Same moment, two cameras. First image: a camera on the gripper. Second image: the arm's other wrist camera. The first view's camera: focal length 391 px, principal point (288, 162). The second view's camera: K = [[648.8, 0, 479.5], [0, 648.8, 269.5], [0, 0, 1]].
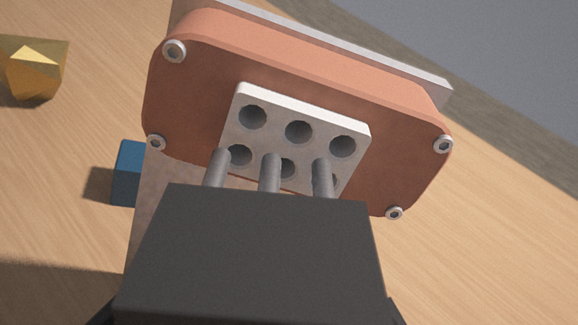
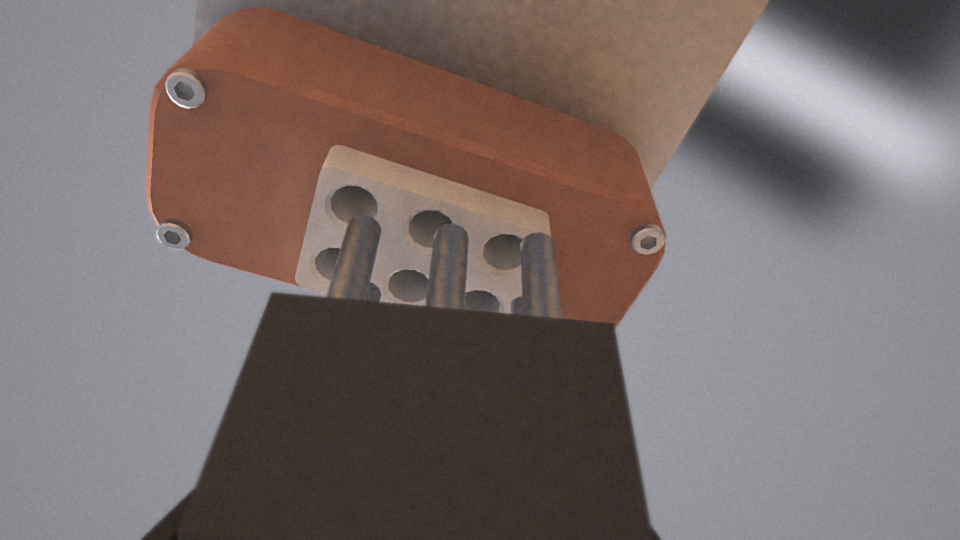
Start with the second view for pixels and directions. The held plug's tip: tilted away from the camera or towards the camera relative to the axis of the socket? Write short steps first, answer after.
If it were straight, the held plug would be seen about 39° from end-on
It's seen about 41° from end-on
Its back end leans 41 - 39 = 2° away from the camera, so its tip points towards the camera
Answer: Towards
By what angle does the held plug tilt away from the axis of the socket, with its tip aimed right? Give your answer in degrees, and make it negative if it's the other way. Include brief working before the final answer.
Tip at (448, 270)
30 mm back along its center line: (431, 450)
If it were straight, that would be at (431, 443)
The difference has a component of 1.2 px right
At about 9.21 px/mm, that's 1.2 / 9.21 = 0.1 mm
Its back end leans asin(0.1 / 30) = 0° that way
Answer: 0
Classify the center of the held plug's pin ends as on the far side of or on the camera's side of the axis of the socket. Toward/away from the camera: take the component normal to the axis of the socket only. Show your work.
The second view: tip at (448, 270), socket at (419, 261)
The first view: tip at (269, 180), socket at (290, 152)
Let g be the gap along the axis, d the offset away from the second view's camera, and s the offset to the right in the second view
s ≈ 4.4 mm
In the second view it looks 0.5 mm out along the axis: 0.62 g + 0.78 d - 0.03 s = 0.5
In the first view it looks 7.2 mm out along the axis: 0.56 g - 0.82 d - 0.1 s = 7.2
Solving: g = 6.9 mm, d = -4.6 mm
Answer: Camera's side
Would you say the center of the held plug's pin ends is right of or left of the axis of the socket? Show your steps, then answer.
Tip at (448, 270), socket at (419, 261)
Gap along the axis ≈ 6.8 mm
Pushed straight in, it lands at (451, 242)
Its miss has a component of 28.6 px right
Scale that way ≈ 6.5 px/mm
Offset = 28.6 / 6.5 = 4.4 mm
Answer: Right
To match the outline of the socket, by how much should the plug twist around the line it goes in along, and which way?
Clockwise, 14°.
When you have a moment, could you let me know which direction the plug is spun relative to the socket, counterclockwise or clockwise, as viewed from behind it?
Counterclockwise
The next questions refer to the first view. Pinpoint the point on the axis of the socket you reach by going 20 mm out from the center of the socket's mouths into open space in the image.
(288, 205)
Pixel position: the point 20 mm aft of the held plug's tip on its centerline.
(263, 238)
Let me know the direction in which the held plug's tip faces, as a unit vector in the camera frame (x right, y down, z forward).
[0.02, -0.55, 0.83]
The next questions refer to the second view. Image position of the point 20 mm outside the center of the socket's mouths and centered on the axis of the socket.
(405, 354)
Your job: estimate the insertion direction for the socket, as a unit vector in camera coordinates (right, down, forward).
[0.02, -0.62, 0.78]
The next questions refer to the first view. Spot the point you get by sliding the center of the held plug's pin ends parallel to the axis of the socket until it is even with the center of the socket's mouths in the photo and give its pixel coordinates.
(271, 164)
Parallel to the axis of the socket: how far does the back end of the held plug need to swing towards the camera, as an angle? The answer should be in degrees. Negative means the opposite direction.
-2
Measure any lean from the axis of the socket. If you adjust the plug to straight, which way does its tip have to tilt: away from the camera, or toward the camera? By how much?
Toward the camera, 2 degrees
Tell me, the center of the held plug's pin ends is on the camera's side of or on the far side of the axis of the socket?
Far side
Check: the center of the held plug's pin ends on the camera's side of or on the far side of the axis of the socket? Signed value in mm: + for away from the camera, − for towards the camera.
4.2
